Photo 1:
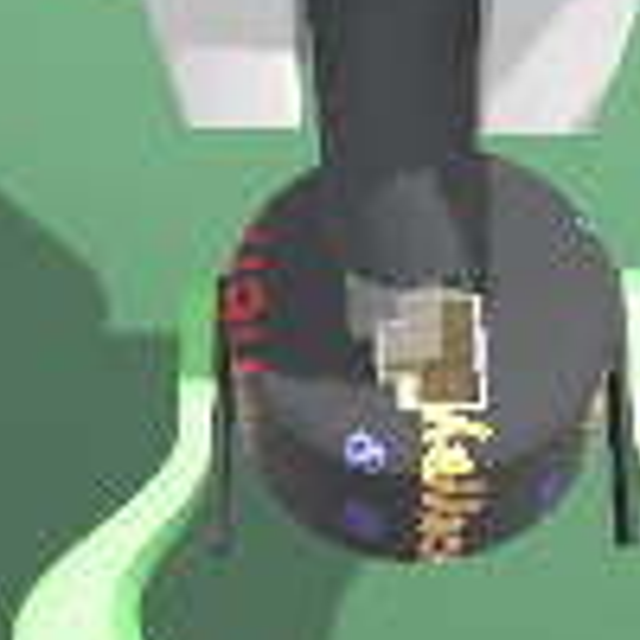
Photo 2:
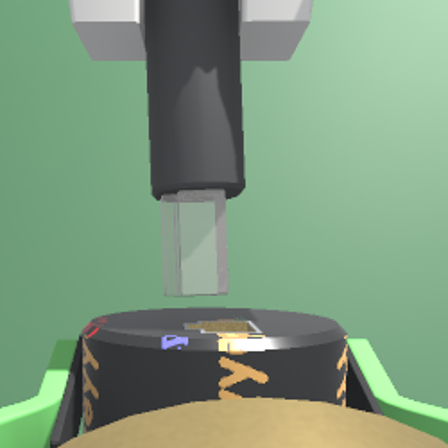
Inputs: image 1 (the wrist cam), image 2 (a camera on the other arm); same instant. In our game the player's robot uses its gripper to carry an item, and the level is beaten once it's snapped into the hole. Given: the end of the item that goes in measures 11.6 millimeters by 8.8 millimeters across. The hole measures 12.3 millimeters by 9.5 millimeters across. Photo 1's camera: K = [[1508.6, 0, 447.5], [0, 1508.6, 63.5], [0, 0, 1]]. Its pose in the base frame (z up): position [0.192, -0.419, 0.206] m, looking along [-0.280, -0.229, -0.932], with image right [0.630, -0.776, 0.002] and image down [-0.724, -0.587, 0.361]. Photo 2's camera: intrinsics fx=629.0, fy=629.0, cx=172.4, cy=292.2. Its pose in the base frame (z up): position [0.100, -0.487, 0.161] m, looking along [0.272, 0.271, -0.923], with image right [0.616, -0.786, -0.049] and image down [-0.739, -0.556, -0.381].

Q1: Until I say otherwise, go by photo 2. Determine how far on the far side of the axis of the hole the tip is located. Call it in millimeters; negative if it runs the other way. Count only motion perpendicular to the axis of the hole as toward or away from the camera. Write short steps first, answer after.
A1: Photo 2: tip at x=201, y=295, hole at x=227, y=326
Photo 1: tip at x=404, y=315, hole at x=441, y=350
Let g be the gap along the axis, d the offset away from photo 2's camera, and s the offset to the right in photo 2
s ≈ -3.9 mm
In photo 2 it looks 4.7 mm out along the axis: 0.99 g + 0.13 d = 4.7
In photo 1 it looks 3.2 mm out along the axis: 0.52 g + 0.86 d + 0.02 s = 3.2
Solving: g = 4.6 mm, d = 1.0 mm
Final answer: +1.0
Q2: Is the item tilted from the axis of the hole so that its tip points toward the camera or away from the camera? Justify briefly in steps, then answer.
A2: If it were straight, the item would be seen about 85° from end-on
It's seen about 89° from end-on
Its back end leans 89 - 85 = 4° away from the camera, so its tip points toward the camera
Final answer: Toward
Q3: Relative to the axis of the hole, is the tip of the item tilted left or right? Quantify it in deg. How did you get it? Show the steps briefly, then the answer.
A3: Tip at x=201, y=295
30 mm back along its center line: x=193, y=95
If it were straight, that would be at x=202, y=91
The difference has a component of 8.7 px left
At about 6.75 px/mm, that's 8.7 / 6.75 = 1.3 mm
Its back end leans asin(1.3 / 30) = 2° that way, so its tip points right
Final answer: Right, 2°
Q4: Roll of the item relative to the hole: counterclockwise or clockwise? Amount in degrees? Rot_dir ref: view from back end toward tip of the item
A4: Counterclockwise, 4°
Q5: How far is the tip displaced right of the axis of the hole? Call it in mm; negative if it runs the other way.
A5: -3.9
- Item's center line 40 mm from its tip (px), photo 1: x=393, y=21
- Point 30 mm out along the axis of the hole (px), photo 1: x=453, y=170
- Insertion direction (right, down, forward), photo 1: [-0.04, 0.67, 0.75]
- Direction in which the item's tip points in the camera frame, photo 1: [0.00, 0.72, 0.70]
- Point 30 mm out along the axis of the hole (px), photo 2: x=228, y=121
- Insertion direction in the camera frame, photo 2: [0.00, 1.00, 0.08]
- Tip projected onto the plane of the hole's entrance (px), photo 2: x=201, y=325
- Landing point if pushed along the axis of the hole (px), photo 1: x=403, y=339
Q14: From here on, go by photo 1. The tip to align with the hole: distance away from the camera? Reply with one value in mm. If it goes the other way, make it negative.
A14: -1.1
